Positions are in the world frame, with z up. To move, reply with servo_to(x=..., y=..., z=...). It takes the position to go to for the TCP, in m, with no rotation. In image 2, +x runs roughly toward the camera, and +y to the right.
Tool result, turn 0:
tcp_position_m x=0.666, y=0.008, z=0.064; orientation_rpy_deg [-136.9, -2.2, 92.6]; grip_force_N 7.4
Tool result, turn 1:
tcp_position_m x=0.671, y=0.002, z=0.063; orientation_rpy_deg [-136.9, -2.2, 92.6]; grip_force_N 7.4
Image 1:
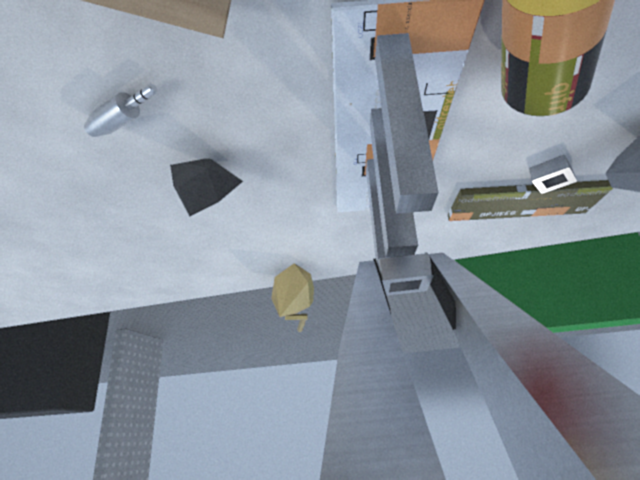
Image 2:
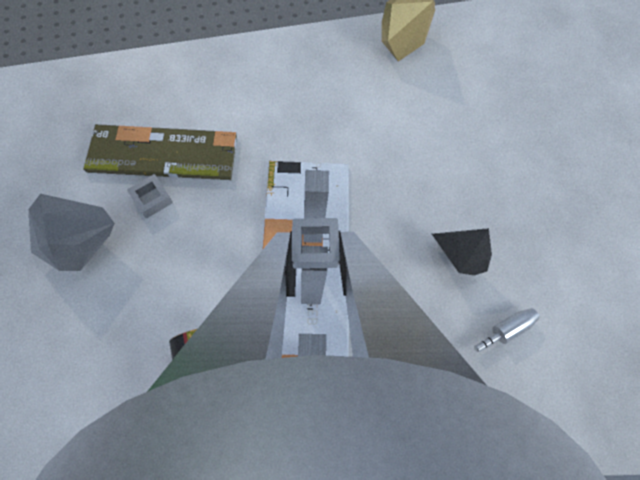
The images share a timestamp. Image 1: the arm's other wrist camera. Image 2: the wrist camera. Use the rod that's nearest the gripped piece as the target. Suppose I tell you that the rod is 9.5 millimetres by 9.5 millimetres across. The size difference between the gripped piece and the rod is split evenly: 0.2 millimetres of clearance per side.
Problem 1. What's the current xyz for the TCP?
x=0.671, y=0.002, z=0.063

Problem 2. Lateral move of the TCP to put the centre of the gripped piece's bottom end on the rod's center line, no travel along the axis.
servo_to(x=0.674, y=0.002, z=0.063)

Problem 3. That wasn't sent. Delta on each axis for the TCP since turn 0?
x=0.005, y=-0.006, z=-0.001
